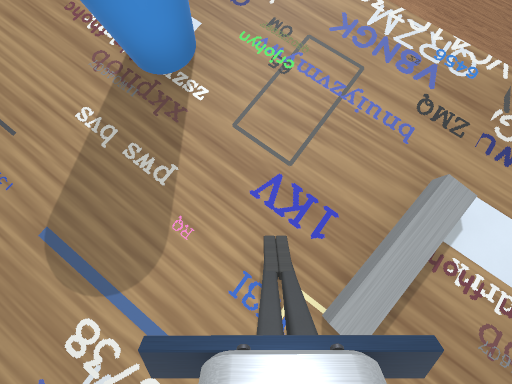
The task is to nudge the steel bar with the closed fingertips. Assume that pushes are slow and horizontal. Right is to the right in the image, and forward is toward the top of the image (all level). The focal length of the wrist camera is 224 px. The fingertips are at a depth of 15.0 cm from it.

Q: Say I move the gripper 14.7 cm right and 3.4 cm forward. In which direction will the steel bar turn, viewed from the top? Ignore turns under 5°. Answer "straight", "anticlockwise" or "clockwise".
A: clockwise
